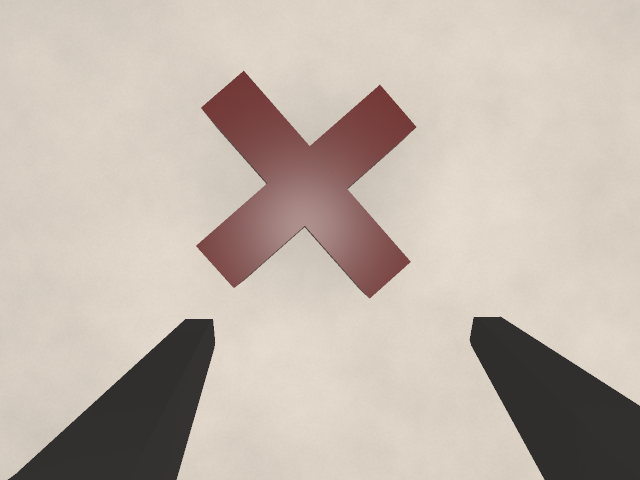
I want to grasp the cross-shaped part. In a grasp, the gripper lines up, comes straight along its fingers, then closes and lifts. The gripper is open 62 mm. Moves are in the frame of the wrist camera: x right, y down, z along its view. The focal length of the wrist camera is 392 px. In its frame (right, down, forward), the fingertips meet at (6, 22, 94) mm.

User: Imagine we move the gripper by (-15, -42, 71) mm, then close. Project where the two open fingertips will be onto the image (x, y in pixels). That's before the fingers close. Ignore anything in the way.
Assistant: (223, 191) and (370, 192)

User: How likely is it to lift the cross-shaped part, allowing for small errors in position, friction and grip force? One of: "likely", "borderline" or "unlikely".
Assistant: likely

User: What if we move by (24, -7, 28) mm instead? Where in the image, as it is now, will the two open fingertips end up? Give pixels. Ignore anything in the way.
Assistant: (317, 287) and (514, 286)

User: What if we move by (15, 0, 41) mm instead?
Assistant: (289, 302) and (468, 301)
